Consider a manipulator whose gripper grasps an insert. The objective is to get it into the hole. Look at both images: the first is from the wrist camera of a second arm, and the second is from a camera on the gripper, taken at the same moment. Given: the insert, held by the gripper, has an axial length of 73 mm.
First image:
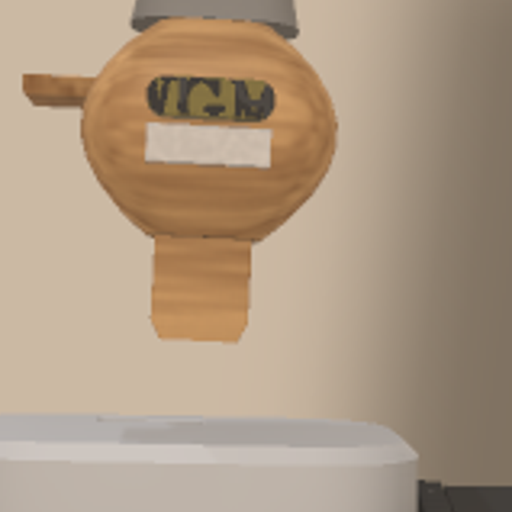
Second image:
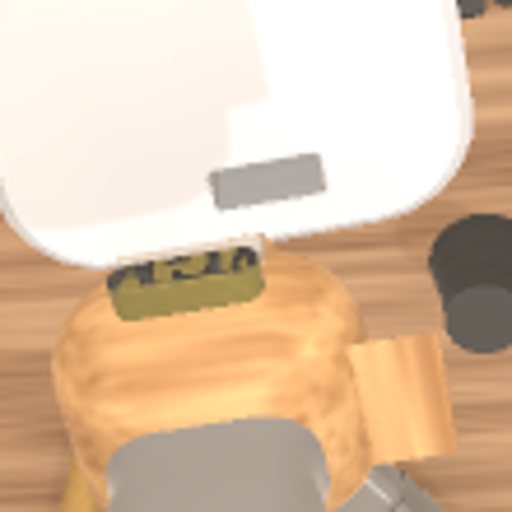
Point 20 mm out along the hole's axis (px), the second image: [277, 335]
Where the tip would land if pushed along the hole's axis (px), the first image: [196, 419]
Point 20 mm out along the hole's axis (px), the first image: [155, 174]
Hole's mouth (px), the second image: [267, 184]

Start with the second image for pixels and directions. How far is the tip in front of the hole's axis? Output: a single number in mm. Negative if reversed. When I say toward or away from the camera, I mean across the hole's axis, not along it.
-1.9

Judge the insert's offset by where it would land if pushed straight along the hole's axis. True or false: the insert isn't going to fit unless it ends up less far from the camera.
True
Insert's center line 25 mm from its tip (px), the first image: [213, 38]
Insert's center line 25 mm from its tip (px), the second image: [218, 473]
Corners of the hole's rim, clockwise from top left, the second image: [207, 174], [318, 153], [326, 193], [217, 213]
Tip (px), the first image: [198, 340]
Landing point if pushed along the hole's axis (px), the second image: [221, 208]
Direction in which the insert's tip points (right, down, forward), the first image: [-0.05, 1.00, -0.02]
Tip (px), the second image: [222, 254]
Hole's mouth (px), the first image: [150, 420]

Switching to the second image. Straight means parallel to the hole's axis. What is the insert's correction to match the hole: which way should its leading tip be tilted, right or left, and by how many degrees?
Left, 2 degrees

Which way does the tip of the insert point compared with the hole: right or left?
Right
